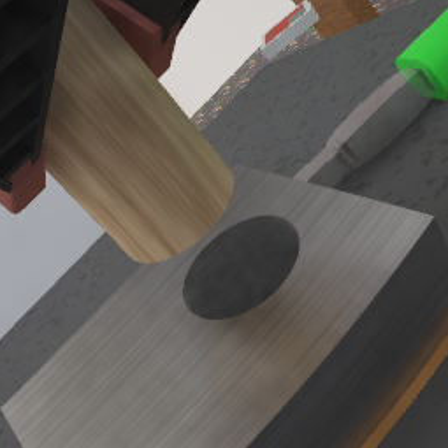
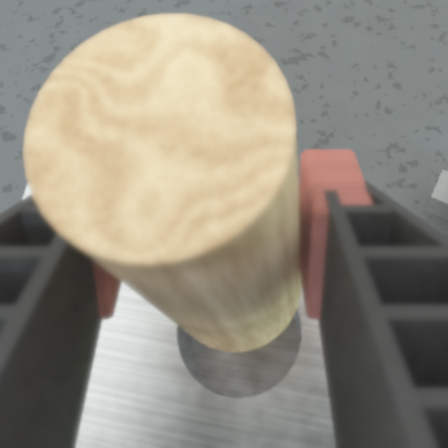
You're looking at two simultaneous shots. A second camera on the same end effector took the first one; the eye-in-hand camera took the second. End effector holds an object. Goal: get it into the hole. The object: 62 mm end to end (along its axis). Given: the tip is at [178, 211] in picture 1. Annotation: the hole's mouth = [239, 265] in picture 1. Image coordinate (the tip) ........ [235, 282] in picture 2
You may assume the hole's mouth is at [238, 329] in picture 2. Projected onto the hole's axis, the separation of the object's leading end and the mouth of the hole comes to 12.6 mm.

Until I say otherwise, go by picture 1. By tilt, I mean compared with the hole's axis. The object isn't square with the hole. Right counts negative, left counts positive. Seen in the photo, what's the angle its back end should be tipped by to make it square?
-2°
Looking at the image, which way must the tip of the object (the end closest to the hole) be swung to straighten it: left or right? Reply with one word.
left
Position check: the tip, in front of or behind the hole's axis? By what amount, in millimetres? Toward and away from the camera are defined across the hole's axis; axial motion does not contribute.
6 mm behind
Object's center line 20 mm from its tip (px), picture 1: [104, 127]
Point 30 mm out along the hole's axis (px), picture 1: [139, 136]
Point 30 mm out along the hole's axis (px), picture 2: [223, 305]
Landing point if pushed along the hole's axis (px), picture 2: [240, 294]
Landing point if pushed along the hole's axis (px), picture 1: [216, 259]
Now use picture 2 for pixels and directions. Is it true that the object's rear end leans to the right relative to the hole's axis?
No
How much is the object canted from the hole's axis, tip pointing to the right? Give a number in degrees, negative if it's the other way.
2
